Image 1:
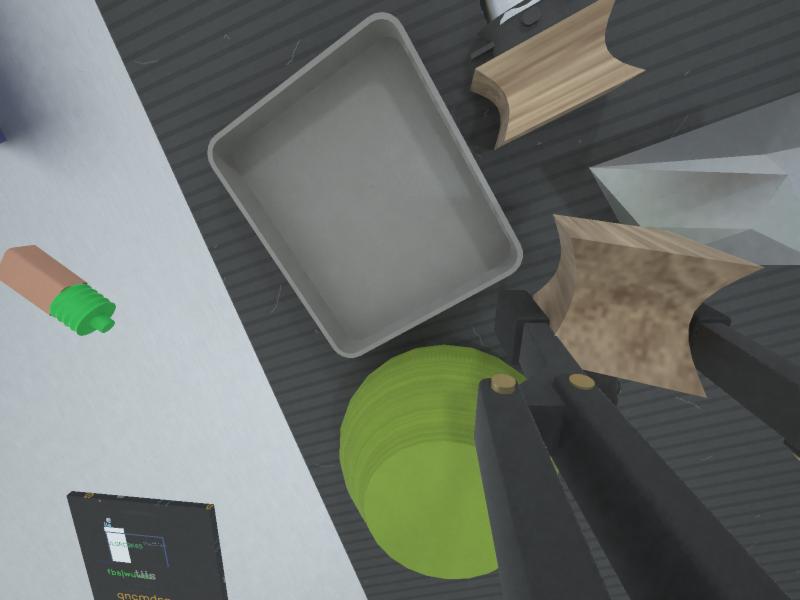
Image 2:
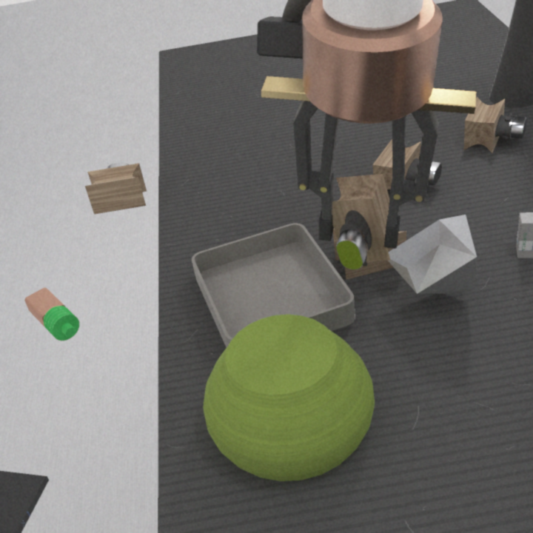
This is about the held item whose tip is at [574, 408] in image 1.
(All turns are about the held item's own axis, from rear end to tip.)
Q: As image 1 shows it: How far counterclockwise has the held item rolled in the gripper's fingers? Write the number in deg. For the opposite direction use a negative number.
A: -17
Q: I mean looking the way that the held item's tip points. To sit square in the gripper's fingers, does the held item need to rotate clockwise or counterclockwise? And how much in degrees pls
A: counterclockwise, 17 deg
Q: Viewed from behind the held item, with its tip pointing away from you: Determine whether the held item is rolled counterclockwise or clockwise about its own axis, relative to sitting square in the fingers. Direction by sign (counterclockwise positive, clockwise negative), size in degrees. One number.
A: -17
